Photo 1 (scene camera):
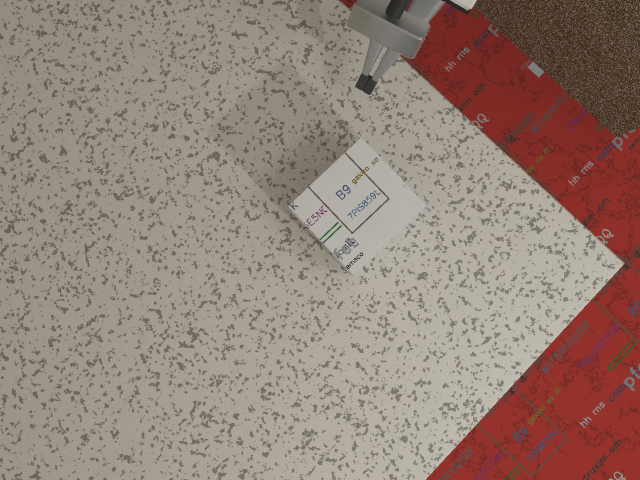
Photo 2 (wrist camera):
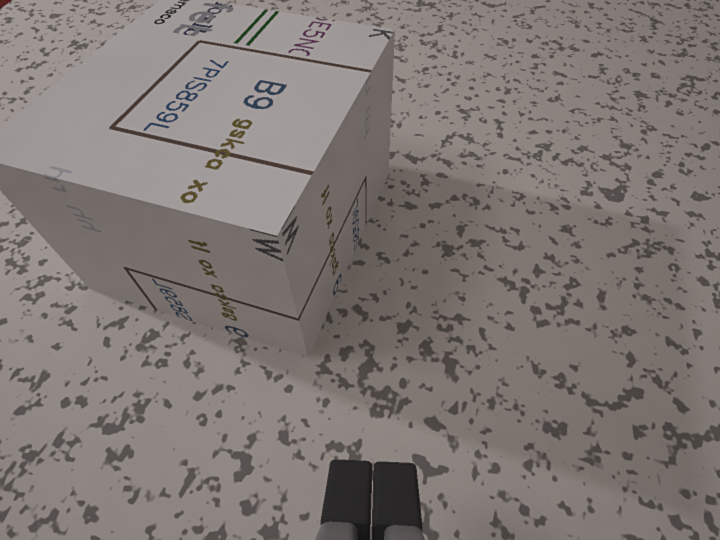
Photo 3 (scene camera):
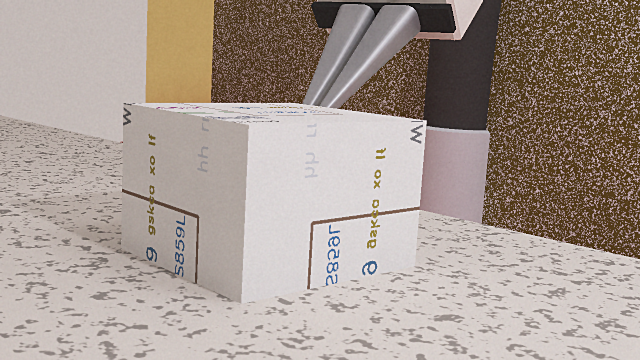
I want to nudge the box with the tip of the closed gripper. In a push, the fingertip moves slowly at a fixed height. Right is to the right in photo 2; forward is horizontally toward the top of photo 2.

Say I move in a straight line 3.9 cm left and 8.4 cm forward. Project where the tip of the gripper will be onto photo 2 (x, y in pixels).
[244, 192]

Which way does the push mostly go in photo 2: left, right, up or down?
up

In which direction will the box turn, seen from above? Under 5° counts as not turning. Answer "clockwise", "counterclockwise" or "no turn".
no turn

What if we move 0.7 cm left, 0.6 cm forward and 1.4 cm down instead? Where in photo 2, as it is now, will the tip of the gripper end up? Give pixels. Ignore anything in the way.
[342, 461]

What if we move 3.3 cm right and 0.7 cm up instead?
[541, 467]

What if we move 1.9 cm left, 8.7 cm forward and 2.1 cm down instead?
[314, 227]
